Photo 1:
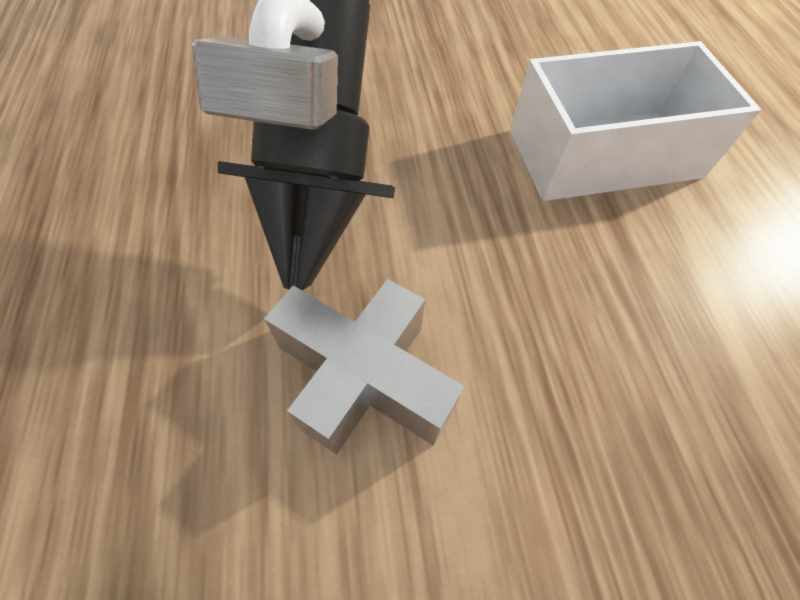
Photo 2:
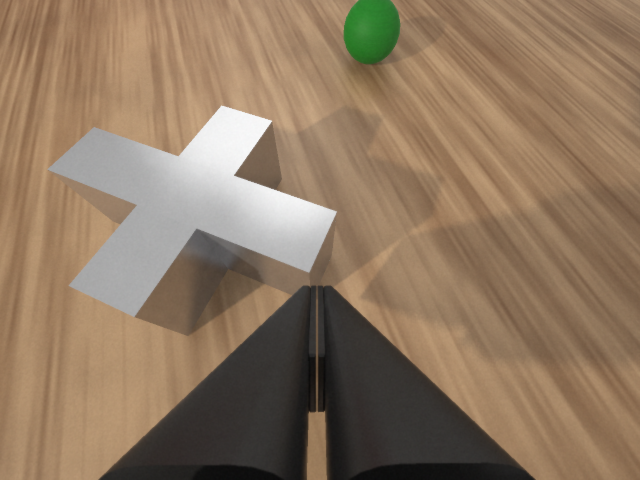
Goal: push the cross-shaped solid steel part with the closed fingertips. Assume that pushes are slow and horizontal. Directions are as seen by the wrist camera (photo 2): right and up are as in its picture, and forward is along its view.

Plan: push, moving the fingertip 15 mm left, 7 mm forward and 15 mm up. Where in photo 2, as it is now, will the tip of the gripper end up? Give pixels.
(273, 259)

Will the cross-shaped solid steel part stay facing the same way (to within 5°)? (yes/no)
no
